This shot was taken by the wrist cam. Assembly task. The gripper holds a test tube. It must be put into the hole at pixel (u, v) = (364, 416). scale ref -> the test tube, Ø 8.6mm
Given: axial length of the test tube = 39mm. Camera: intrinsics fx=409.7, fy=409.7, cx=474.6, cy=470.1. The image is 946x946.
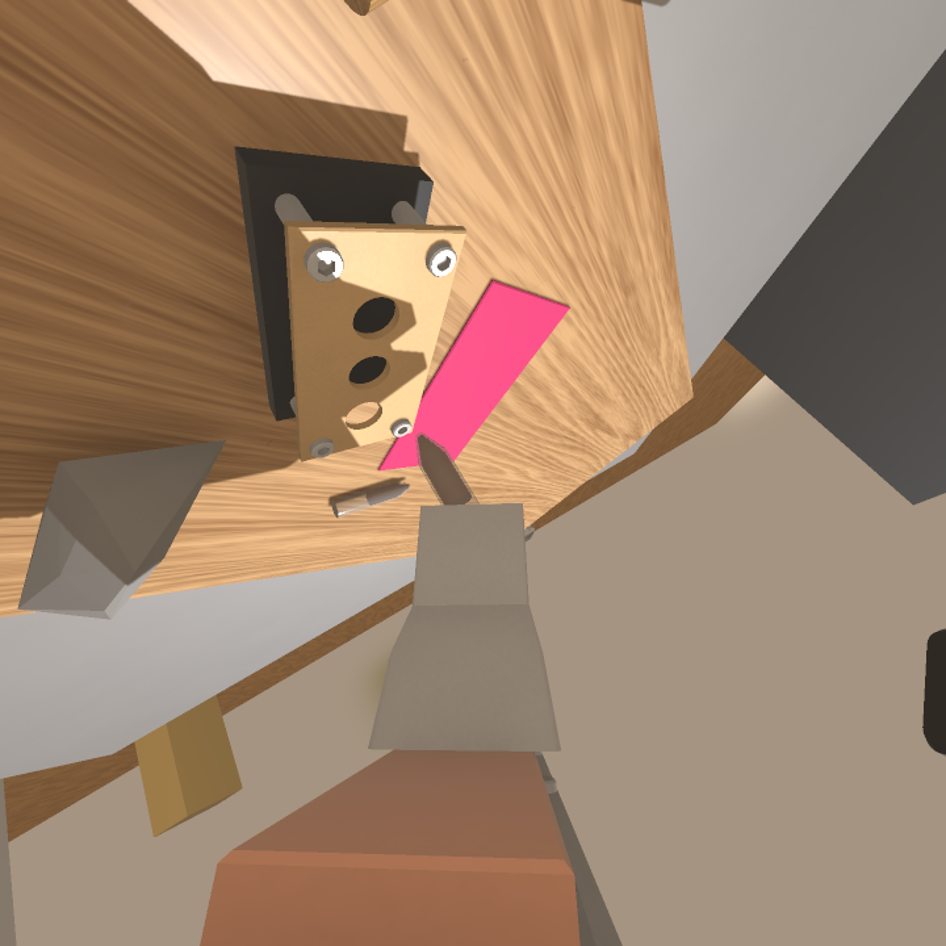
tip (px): [419, 434]
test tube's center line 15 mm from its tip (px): [445, 479]
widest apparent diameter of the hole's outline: 40 px
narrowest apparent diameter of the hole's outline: 24 px
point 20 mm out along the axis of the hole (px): [396, 471]
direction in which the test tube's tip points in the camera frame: [-0.50, -0.80, 0.32]
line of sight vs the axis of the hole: 54°
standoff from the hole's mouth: 13.5 mm
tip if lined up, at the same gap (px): [385, 452]
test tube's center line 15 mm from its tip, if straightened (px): [446, 477]
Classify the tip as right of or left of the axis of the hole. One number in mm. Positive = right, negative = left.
10.2
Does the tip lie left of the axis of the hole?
no
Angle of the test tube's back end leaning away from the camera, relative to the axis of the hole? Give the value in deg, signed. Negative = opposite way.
3
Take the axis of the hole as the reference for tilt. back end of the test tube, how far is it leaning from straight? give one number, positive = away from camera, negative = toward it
+3°
